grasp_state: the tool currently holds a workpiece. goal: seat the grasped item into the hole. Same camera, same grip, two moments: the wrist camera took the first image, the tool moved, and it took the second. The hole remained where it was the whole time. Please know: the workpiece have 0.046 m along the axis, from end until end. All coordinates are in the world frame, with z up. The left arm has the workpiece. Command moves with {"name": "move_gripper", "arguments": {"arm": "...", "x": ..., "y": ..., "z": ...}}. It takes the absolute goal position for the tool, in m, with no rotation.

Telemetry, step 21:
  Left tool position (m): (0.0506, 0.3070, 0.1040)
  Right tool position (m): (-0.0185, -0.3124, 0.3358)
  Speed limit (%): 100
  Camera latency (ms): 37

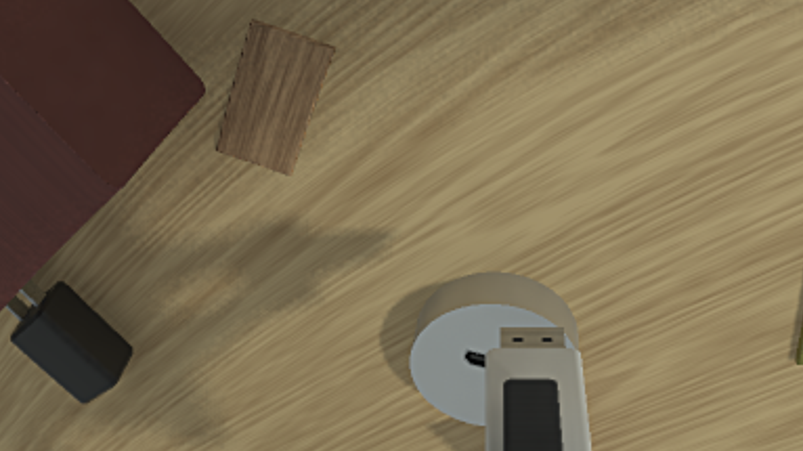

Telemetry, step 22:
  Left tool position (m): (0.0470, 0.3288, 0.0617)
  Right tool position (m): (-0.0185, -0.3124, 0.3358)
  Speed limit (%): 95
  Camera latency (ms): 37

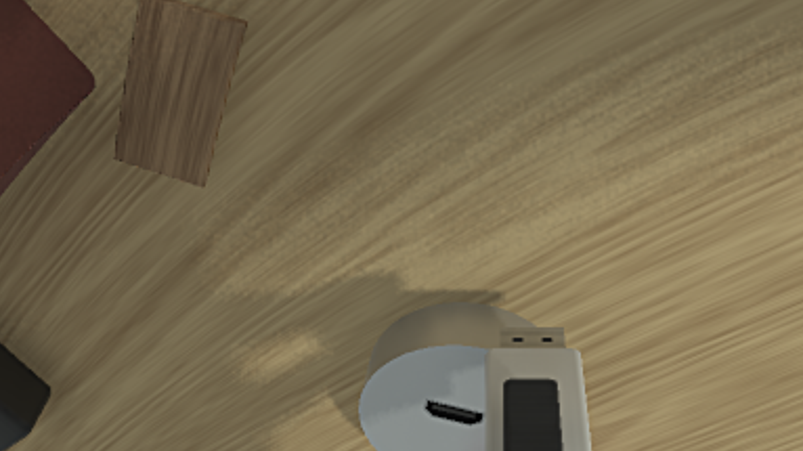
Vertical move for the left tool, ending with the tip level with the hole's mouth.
{"name": "move_gripper", "arguments": {"arm": "left", "x": 0.0470, "y": 0.3288, "z": 0.0587}}

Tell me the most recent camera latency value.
37 ms

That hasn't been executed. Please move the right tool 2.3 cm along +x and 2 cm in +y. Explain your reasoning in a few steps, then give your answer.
Now at (-0.0185, -0.3124, 0.3358)
Move by (0.0230, 0.0200, 0.0000)
x: -0.0185 + 0.0230 = 0.0045
y: -0.3124 + 0.0200 = -0.2924
z: 0.3358 + 0.0000 = 0.3358
Final answer: {"name": "move_gripper", "arguments": {"arm": "right", "x": 0.0045, "y": -0.2924, "z": 0.3358}}
